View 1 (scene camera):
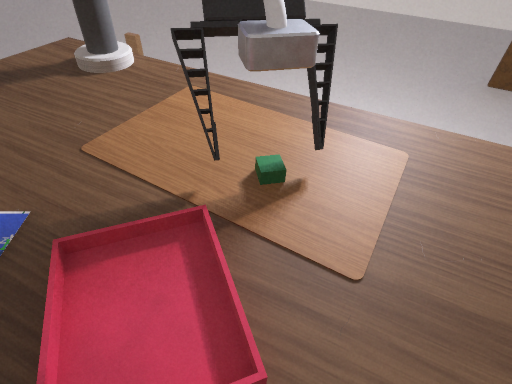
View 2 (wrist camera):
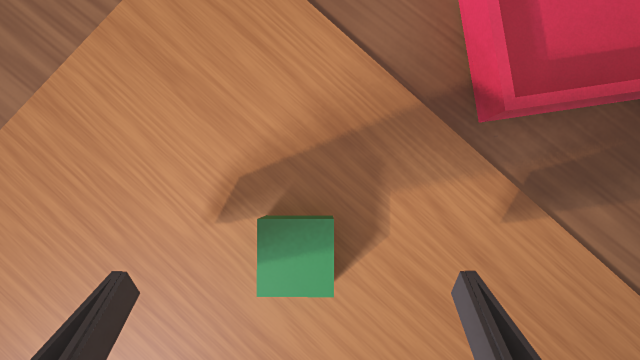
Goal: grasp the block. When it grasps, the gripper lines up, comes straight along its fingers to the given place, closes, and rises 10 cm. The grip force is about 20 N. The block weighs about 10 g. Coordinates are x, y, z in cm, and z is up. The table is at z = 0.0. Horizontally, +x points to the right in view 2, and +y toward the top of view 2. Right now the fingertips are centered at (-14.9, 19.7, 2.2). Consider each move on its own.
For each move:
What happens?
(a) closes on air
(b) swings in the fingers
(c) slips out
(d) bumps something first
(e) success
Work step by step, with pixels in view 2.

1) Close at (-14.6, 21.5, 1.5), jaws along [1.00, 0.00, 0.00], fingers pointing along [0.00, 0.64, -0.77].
Open fingertips: (155, 225) and (452, 225)
Their height above the table: 1.5 cm
Way in: clear.
The fingers overlap it by 0.7 cm from their tips.
Width at the pads: 2.5 cm
Once gripped, the pads press on it head-on.
Weight: about 10 g
Center of mass: (297, 253)
The pads can hold that.
Answer: e

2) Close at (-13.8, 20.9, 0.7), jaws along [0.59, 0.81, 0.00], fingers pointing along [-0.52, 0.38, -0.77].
Open fingertips: (244, 353) and (409, 127)
Their height above the table: 0.7 cm
Way in: clear.
The fingers overlap it by 1.5 cm from their tips.
They meet a corner or a slope.
That's too steep for friction to hold.
Answer: c

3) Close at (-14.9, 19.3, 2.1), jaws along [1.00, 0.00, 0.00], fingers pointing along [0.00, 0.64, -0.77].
Open fingertips: (135, 293) and (453, 293)
Their height above the table: 2.1 cm
Way in: clear.
Between the pads: nothing. They close 0.2 cm short of it.
Answer: a

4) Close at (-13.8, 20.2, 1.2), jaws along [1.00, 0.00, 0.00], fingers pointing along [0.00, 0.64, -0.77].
Open fingertips: (182, 260) and (473, 260)
Their height above the table: 1.2 cm
Way in: clear.
The fingers overlap it by 1.1 cm from their tips.
Width at the pads: 2.5 cm
Once gripped, the pads press on it head-on.
Weight: about 10 g
Center of mass: (297, 253)
The pads can hold that.
Answer: e

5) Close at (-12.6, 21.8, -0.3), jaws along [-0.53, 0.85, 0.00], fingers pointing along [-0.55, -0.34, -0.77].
Open fingertips: (288, 104) and (425, 323)
Their height above the table: -0.3 cm
Way in: a finger hits the table at (452, 321).
Answer: d
